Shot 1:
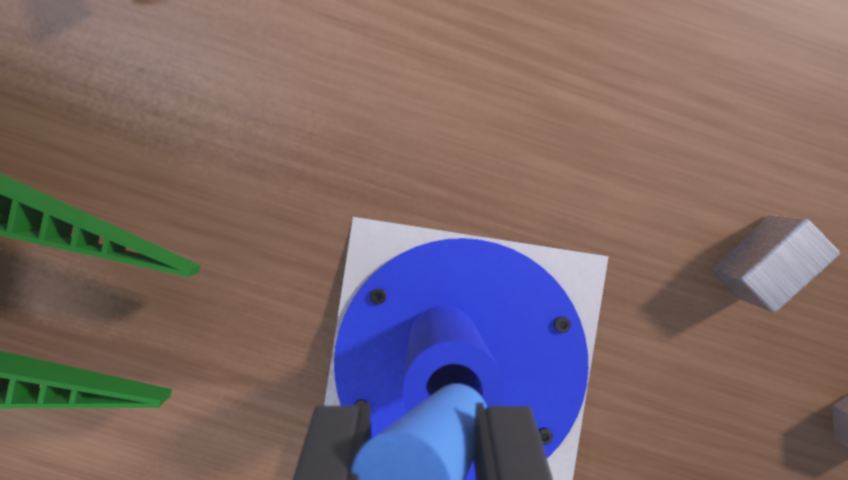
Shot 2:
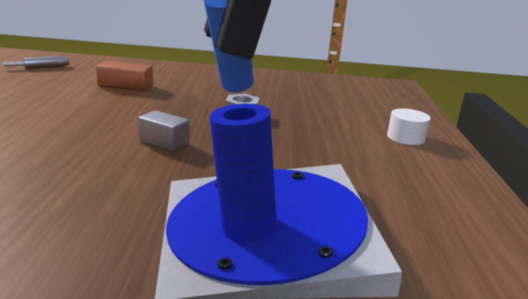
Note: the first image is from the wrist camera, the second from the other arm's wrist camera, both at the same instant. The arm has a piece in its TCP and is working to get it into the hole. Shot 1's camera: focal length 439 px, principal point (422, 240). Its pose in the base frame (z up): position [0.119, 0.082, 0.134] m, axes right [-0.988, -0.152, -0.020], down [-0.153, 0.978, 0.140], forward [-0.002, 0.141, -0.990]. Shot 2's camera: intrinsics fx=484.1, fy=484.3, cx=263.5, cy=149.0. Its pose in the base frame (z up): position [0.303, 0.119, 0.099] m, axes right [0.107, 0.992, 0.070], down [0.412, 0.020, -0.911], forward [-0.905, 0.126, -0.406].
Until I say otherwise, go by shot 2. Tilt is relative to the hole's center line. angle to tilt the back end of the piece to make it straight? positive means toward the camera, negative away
-18°
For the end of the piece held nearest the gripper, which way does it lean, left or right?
left
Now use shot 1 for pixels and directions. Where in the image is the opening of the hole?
(453, 392)
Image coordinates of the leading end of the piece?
(458, 415)
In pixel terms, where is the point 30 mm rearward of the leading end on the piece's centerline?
(417, 466)
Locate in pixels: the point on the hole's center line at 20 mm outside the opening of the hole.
(460, 426)
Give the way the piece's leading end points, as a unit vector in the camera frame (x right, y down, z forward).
[0.30, 0.10, 0.95]
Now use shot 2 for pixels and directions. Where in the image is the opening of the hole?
(240, 113)
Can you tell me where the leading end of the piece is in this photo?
(237, 82)
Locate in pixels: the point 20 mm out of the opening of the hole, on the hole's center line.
(236, 69)
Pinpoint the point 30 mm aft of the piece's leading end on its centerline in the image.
(227, 18)
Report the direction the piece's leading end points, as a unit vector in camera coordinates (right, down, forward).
[0.09, 0.72, 0.68]
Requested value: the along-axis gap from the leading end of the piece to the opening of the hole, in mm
14.1 mm
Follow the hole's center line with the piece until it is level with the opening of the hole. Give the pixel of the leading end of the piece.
(240, 113)
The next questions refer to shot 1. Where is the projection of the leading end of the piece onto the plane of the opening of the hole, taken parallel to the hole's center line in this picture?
(454, 392)
